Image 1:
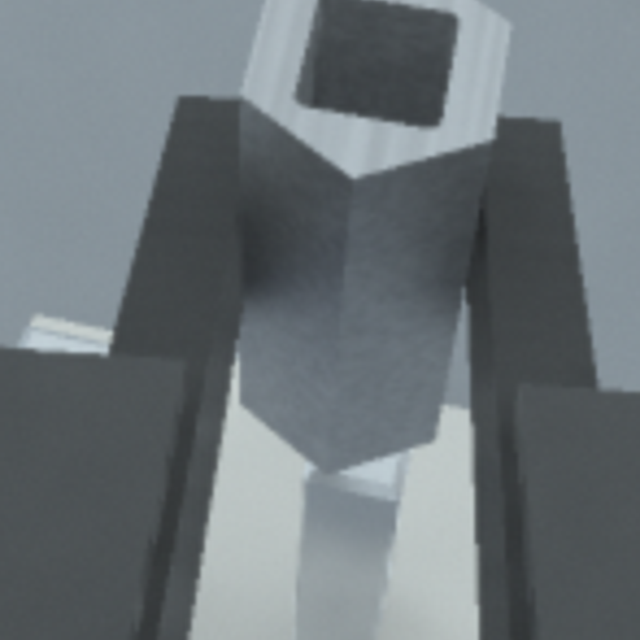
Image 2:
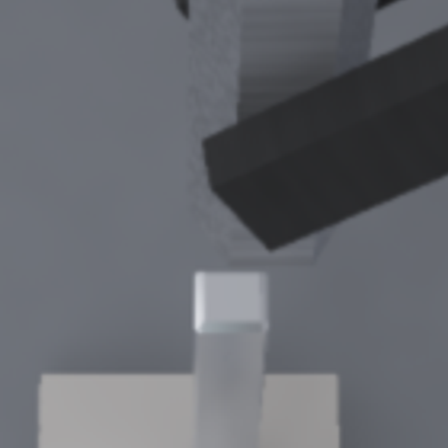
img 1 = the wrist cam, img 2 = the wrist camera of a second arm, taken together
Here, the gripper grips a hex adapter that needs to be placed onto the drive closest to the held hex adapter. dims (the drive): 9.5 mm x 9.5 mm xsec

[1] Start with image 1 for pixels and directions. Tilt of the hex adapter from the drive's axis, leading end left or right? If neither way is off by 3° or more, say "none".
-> none

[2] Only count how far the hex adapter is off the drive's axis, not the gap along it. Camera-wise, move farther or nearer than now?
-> Farther

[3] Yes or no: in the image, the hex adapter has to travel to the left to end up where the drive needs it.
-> No

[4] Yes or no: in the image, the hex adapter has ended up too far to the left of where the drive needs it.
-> Yes

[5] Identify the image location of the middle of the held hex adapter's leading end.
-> [346, 372]

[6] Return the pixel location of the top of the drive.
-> [361, 440]

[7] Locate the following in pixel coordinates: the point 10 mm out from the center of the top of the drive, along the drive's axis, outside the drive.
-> [367, 392]

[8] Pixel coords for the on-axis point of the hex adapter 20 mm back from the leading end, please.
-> [358, 252]

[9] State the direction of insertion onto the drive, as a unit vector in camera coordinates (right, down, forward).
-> [-0.04, 0.63, 0.77]

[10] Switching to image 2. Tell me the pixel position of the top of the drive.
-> [231, 297]

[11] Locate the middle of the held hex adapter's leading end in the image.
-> [267, 210]

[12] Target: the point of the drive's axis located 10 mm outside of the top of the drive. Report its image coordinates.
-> [233, 251]

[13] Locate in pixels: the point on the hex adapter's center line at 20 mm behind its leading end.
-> [276, 97]

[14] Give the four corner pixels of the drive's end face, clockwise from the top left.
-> [201, 271], [261, 271], [262, 323], [201, 323]

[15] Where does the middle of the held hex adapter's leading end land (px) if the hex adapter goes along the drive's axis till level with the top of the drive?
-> [260, 308]

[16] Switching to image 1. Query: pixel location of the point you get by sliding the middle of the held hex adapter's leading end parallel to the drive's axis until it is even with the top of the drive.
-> [336, 473]
